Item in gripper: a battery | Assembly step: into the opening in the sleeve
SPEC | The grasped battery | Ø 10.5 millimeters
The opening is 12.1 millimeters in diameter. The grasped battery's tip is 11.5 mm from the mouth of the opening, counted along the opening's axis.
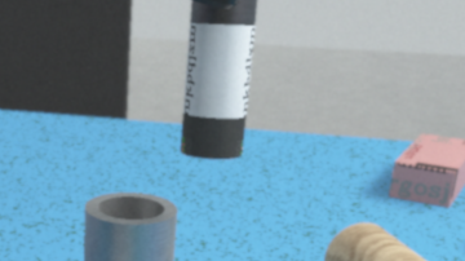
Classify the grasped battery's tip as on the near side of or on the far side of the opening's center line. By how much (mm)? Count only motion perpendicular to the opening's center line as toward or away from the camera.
Near side, 3.2 mm
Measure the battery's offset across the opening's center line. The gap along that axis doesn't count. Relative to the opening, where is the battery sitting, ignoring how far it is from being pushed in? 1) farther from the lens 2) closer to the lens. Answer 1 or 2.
2
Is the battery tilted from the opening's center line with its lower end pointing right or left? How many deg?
0°
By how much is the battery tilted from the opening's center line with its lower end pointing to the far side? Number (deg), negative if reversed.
-8
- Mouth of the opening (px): [131, 207]
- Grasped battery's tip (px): [210, 155]
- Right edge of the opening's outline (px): [164, 209]
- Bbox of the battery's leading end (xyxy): [181, 150, 240, 160]
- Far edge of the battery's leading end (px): [209, 150]
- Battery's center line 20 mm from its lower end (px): [221, 33]
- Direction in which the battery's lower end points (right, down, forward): [-0.03, 0.95, 0.30]
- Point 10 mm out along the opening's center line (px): [133, 154]
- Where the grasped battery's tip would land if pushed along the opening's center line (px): [205, 218]
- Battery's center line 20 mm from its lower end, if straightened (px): [221, 35]
